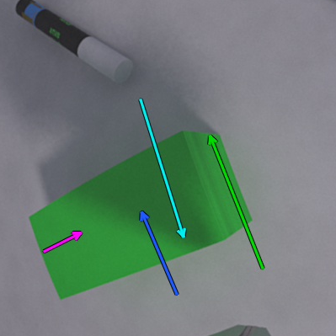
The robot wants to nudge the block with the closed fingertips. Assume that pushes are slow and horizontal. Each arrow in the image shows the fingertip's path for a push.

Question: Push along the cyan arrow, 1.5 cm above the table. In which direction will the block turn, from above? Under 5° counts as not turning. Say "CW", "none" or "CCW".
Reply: CW

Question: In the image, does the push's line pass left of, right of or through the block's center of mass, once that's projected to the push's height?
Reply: Right of it

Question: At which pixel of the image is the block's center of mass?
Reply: [131, 220]

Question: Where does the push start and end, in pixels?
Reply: From [140, 99] to [183, 236]
